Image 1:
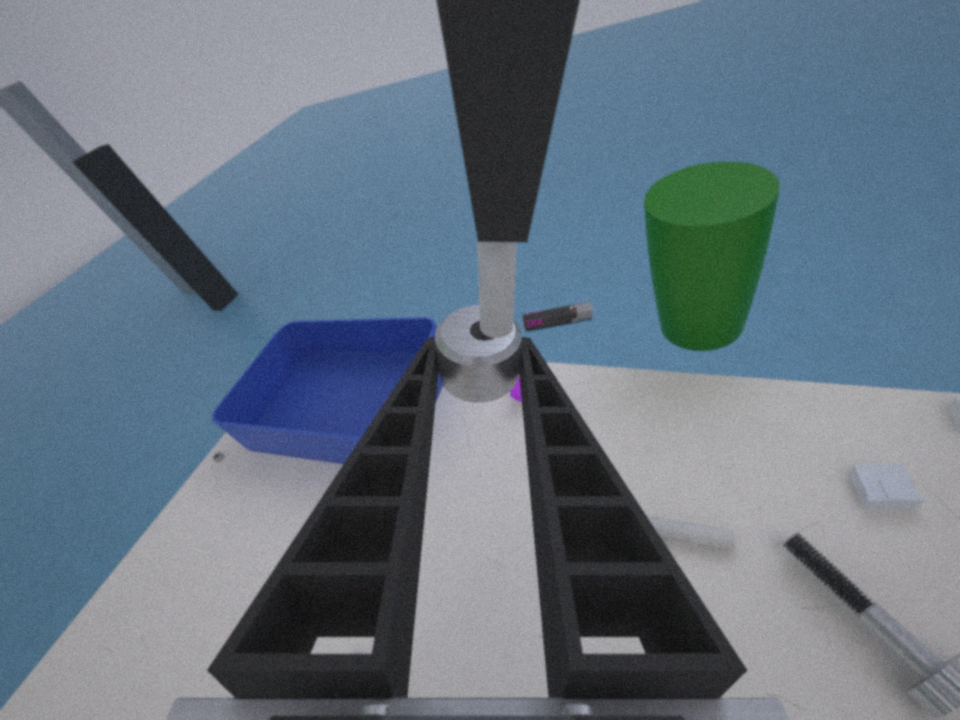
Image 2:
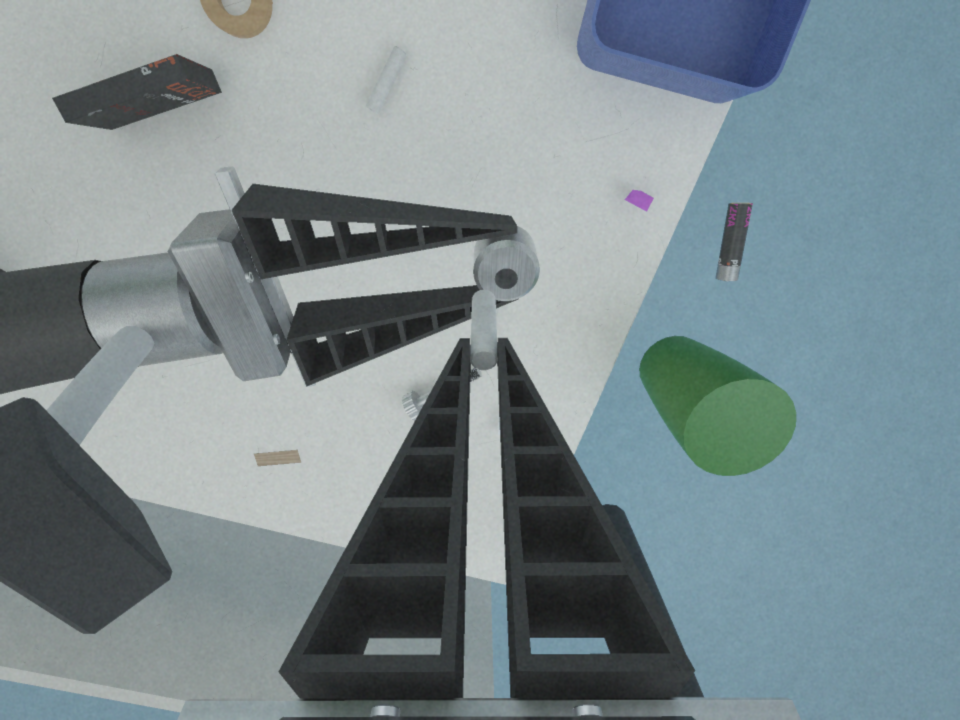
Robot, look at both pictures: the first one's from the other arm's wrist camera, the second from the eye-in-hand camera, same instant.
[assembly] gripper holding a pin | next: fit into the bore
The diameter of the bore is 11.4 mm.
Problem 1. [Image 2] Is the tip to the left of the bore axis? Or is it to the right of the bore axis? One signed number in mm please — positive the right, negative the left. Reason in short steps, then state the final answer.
Tip at (483, 299), bore at (506, 278)
Gap along the axis ≈ 11.3 mm
Pushed straight in, it lands at (483, 287)
Its miss has a component of 22.8 px to the left
Scale that way ≈ 2.03 px/mm
Offset = 22.8 / 2.03 = 11.2 mm
So: -11.2

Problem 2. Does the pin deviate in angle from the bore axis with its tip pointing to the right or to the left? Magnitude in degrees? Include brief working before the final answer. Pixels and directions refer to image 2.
Tip at (483, 299)
30 mm back along its center line: (483, 334)
If it were straight, that would be at (484, 334)
The difference has a component of 0.3 px to the left
At about 2.37 px/mm, that's 0.3 / 2.37 = 0.1 mm
Its rear end leans asin(0.1 / 30) = 0° that way
So: 0°

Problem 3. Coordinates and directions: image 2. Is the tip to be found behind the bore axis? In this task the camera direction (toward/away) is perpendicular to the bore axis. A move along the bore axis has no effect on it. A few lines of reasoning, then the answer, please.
Image 2: tip at (483, 299), bore at (506, 278)
Image 1: tip at (496, 328), bore at (484, 330)
Let g be the gap along the axis, d the offset away from image 2's camera, and s the offset to the right in image 2
s ≈ -11.2 mm
In image 2 it looks 8.3 mm out along the axis: 0.46 g + 0.89 d + 0.05 s = 8.3
In image 1 it looks 0.5 mm out along the axis: 0.73 g - 0.01 d + 0.69 s = 0.5
Solving: g = 11.3 mm, d = 4.1 mm
So: Yes

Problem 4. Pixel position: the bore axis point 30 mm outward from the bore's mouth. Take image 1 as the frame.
(484, 262)

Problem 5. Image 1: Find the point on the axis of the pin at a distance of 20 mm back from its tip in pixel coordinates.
(496, 280)

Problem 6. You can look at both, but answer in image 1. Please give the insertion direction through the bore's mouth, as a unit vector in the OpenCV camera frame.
[0.02, 0.68, 0.73]

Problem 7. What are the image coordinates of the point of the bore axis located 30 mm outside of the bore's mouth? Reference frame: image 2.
(509, 311)

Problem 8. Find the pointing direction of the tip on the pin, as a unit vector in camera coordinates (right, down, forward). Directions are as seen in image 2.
[0.01, -0.60, 0.80]

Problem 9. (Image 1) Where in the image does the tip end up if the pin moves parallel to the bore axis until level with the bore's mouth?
(496, 351)
